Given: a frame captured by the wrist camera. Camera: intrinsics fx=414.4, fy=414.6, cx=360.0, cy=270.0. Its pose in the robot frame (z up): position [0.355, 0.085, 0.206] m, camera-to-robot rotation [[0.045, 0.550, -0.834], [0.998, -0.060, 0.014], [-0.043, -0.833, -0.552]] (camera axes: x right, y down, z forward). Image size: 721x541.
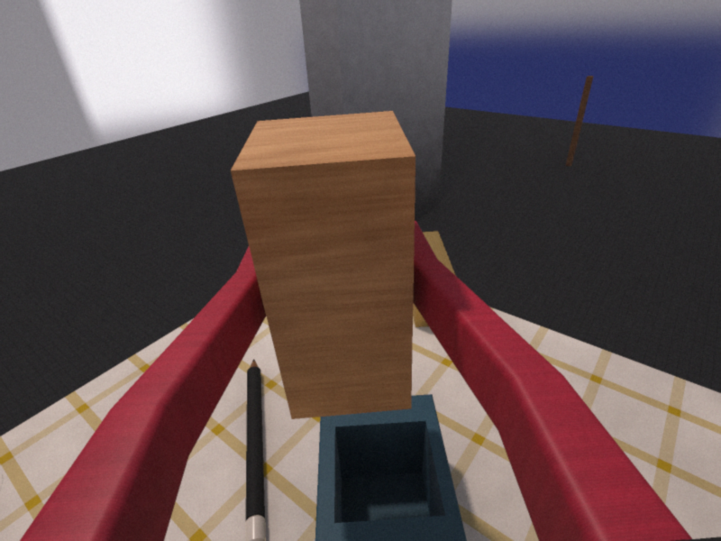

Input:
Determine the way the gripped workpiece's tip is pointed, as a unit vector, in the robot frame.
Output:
[-0.02, 0.02, -1.00]

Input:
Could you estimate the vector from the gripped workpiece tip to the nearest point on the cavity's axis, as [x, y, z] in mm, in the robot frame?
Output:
[12.2, 11.7, 0.0]

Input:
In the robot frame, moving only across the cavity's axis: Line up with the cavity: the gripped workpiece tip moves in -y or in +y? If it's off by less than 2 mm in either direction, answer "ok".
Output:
+y

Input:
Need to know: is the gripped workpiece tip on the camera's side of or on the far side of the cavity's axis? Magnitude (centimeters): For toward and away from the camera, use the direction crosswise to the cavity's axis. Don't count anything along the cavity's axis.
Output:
1.2 cm to the far side

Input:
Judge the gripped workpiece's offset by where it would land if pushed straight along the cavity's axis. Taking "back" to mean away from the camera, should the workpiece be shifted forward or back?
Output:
forward

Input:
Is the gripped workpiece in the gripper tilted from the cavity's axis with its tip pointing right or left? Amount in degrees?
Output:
0.9 degrees right

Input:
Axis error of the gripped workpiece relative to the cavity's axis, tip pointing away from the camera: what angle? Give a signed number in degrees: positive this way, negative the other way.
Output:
1.0

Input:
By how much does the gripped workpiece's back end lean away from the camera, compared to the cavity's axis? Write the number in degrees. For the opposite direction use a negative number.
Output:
-1.0

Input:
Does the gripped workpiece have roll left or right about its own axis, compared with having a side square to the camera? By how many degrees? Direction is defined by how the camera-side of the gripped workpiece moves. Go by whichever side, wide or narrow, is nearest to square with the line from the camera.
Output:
2.5 degrees left

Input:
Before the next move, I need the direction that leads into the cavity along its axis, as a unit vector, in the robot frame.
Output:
[0.00, 0.00, -1.00]
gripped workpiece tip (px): (349, 368)
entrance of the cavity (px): (384, 466)
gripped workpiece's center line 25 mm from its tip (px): (343, 318)
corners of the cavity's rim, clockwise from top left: (335, 426), (425, 420), (445, 515), (334, 523)
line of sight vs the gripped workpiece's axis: 42.5 degrees
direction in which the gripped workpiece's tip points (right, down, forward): [0.06, 0.82, 0.57]
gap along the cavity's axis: 4.6 cm
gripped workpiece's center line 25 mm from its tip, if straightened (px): (345, 317)
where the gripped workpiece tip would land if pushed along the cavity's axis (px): (355, 442)
